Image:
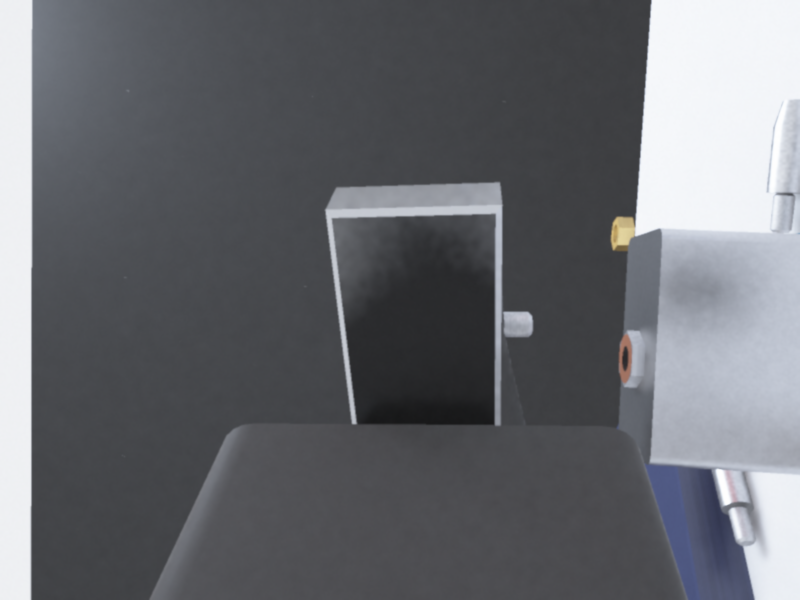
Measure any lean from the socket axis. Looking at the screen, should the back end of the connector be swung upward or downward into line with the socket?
upward

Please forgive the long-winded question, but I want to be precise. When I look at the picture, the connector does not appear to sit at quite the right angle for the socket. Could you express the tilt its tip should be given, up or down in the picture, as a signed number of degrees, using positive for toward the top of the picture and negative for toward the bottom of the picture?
-4°

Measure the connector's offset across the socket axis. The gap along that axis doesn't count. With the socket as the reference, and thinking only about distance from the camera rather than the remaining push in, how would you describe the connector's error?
Closer to the camera than the target

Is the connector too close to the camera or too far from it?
Too close

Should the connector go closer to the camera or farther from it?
Farther

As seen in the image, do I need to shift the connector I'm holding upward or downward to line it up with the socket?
downward

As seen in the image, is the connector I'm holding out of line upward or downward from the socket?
upward

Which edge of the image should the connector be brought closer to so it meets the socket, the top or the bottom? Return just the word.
bottom
